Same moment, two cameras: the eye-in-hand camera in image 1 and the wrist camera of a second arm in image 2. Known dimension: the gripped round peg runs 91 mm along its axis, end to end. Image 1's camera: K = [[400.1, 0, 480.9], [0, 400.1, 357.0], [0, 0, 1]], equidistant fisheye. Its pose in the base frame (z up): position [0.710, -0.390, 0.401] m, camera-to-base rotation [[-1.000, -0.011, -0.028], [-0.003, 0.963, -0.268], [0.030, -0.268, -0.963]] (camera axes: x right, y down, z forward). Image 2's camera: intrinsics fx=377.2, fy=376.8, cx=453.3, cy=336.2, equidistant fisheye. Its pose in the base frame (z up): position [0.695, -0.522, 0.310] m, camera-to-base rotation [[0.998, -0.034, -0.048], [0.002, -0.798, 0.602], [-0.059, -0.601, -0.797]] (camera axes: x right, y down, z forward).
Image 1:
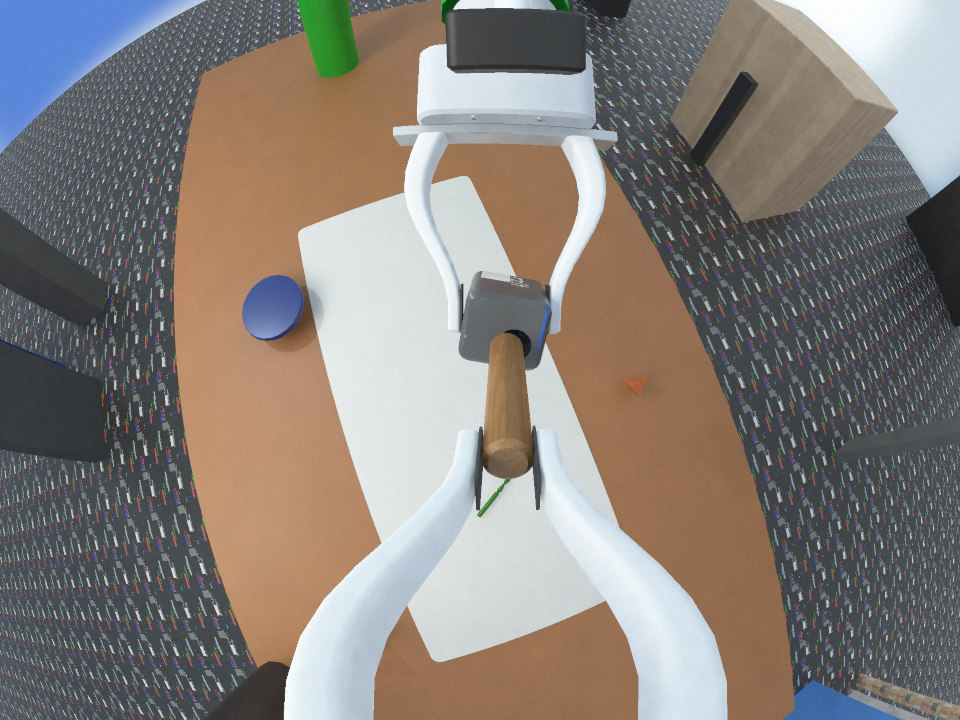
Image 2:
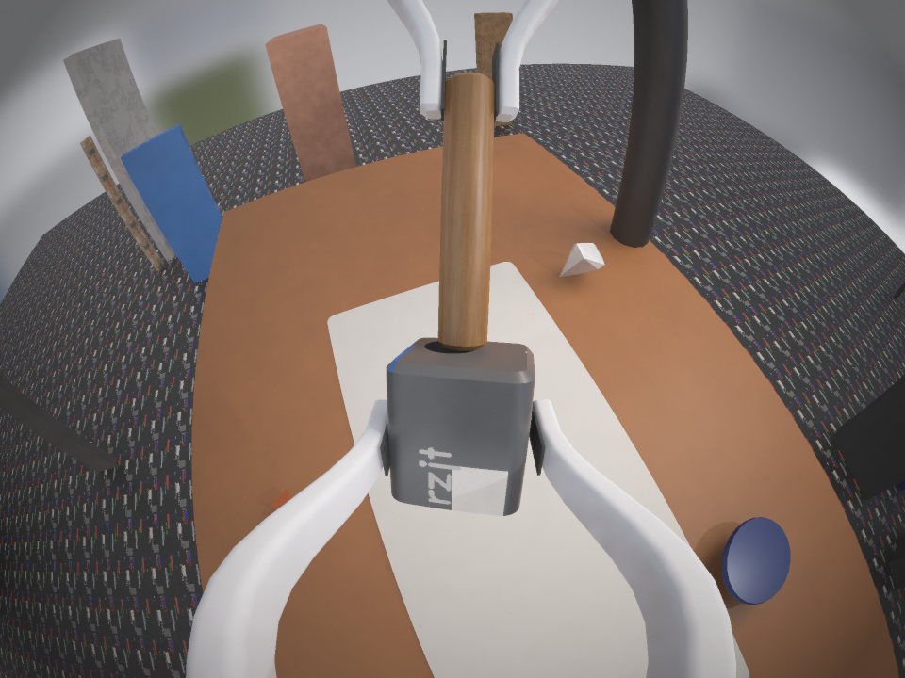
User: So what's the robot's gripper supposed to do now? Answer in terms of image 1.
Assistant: Shift the gripped round peg 3.9 mm right. Then push it straight in.
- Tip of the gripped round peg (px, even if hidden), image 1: [506, 346]
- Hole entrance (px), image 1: [513, 345]
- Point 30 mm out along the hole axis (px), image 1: [515, 372]
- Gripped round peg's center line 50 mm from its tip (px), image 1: [507, 396]
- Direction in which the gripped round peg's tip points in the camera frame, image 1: [0.05, -0.42, 0.91]
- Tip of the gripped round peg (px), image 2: [462, 346]
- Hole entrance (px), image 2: [450, 346]
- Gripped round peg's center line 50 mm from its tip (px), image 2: [467, 194]
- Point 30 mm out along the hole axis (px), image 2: [453, 255]
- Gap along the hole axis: 0.2 mm
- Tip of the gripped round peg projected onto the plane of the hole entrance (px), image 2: [462, 346]
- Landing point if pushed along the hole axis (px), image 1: [506, 346]
